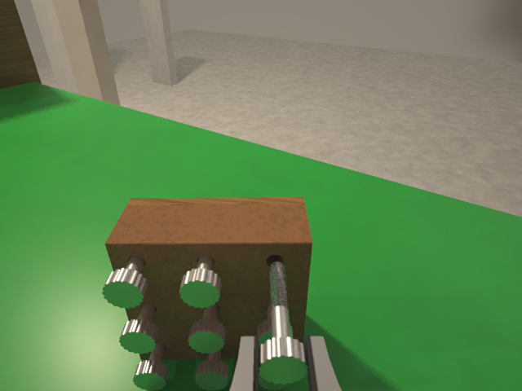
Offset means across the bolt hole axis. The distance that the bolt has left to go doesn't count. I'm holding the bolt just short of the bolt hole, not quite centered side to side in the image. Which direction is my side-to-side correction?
Leftward.
